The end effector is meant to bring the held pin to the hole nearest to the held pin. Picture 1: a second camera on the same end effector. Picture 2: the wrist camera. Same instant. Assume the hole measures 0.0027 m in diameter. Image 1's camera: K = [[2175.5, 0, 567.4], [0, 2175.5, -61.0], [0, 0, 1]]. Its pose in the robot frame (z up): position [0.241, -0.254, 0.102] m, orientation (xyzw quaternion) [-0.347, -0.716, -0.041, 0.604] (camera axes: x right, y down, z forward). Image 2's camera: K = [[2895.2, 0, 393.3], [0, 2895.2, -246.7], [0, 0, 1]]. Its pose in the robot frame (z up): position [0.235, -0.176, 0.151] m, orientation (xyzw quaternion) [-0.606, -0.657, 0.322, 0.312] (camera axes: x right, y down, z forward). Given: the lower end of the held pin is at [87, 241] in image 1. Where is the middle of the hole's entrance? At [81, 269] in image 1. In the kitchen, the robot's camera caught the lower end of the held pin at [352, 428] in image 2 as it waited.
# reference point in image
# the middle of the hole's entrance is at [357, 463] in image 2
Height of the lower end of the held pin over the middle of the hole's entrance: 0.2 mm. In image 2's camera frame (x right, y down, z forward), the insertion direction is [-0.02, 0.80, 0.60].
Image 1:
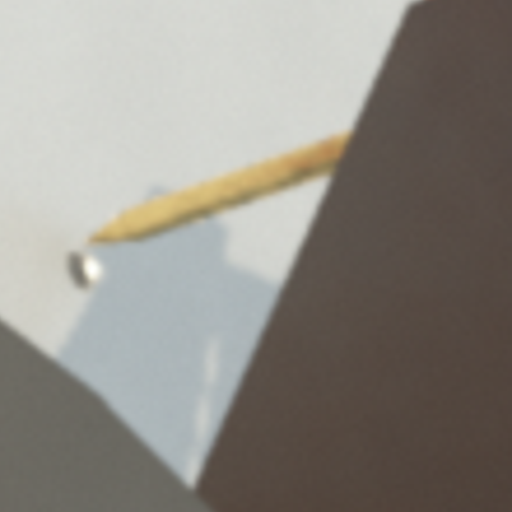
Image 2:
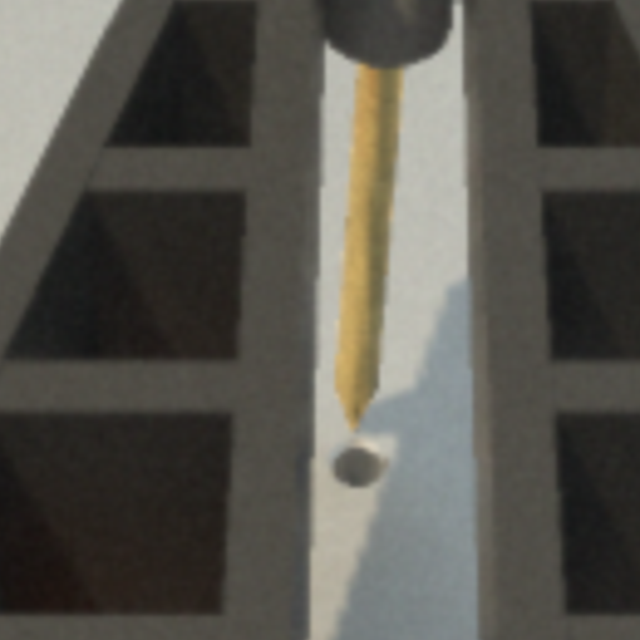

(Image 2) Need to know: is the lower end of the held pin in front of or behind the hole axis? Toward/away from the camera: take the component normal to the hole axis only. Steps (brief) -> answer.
Image 2: tip at [352, 428], hole at [357, 463]
Image 1: tip at [87, 241], hole at [81, 269]
Let g be the gap along the axis, d the offset away from image 2's camera, and s the offset to the right in image 2
s ≈ -0.3 mm
In image 2 it looks 1.9 mm out along the axis: 0.64 g + 0.77 d = 1.9
In image 1 it looks 1.0 mm out along the axis: 0.86 g + 0.4 d + 0.3 s = 1.0
Solving: g = 0.2 mm, d = 2.3 mm
=> Behind
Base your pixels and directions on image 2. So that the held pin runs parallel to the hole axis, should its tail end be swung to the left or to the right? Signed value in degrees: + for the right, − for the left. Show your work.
Tip at [352, 428]
30 mm back along its center line: [384, 18]
If it were straight, that would be at [360, 20]
The difference has a component of 24.6 px to the right
At about 20.53 px/mm, that's 24.6 / 20.53 = 1.2 mm
Its tail end leans asin(1.2 / 30) = 2° that way, so its tip points to the left
=> -2
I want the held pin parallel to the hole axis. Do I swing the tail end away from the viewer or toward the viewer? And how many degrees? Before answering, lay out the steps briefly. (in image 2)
If it were straight, the held pin would be seen about 40° from end-on
It's seen about 41° from end-on
Its tail end leans 41 - 40 = 1° away from the viewer, so its tip points toward the viewer
=> 1° toward
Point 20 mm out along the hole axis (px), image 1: [342, 169]
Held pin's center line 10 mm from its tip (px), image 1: [217, 195]
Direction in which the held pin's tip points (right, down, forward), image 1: [-0.91, 0.34, 0.24]
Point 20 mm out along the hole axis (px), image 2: [362, 201]
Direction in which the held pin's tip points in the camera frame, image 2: [-0.06, 0.80, 0.59]
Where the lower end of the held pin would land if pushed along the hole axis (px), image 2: [352, 430]
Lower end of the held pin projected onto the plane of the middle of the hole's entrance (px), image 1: [85, 242]
